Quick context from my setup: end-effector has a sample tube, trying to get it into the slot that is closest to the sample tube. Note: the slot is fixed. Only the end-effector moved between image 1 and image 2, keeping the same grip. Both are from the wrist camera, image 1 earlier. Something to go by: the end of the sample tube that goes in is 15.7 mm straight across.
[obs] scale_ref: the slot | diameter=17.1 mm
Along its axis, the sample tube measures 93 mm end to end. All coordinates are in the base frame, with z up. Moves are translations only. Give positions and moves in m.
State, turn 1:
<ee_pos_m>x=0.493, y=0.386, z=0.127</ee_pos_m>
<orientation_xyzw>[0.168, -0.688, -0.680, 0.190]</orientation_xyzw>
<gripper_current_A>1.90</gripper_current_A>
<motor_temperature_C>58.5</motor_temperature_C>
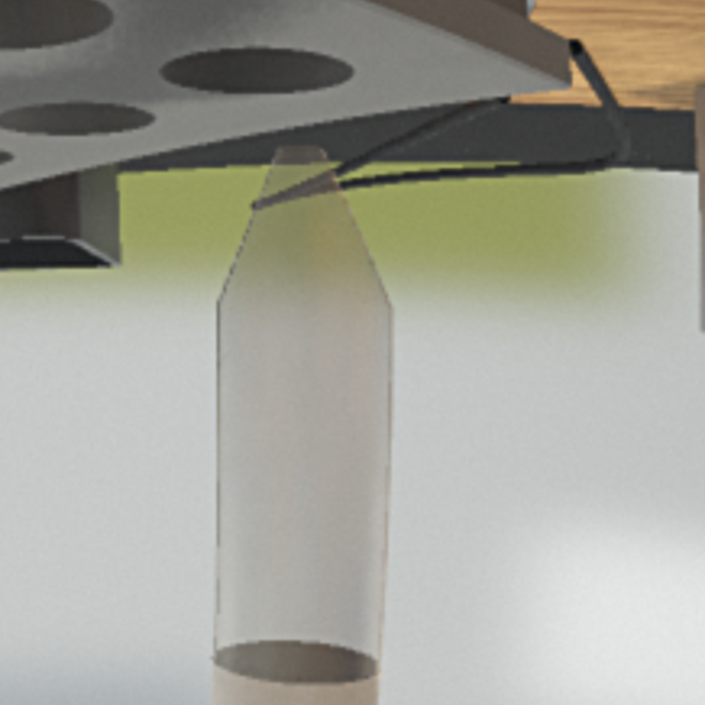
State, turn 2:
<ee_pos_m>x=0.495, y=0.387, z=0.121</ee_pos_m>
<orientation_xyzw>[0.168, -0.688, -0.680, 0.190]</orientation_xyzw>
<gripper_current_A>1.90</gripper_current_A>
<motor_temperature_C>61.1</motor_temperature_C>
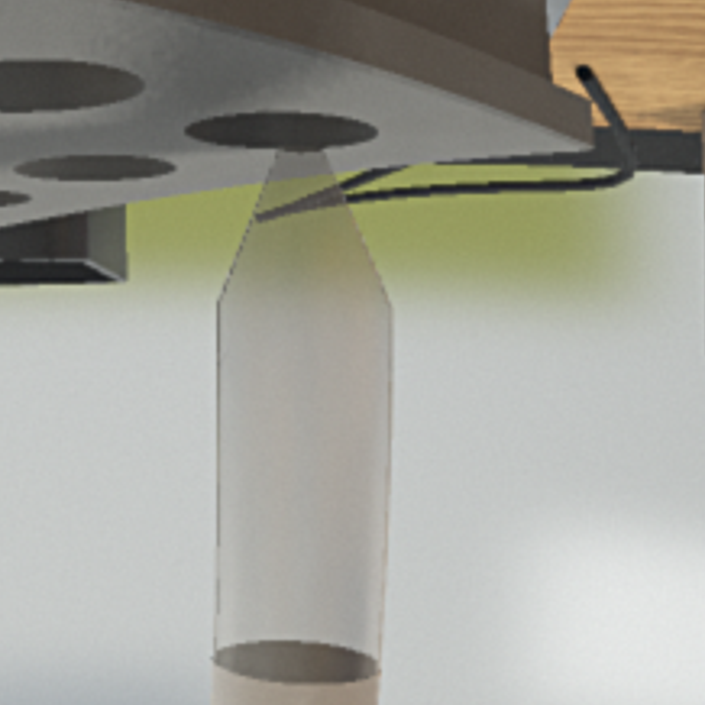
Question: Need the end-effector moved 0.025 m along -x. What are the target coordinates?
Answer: x=0.470, y=0.387, z=0.121
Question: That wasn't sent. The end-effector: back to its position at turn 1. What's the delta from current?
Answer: x=-0.002, y=-0.001, z=0.006
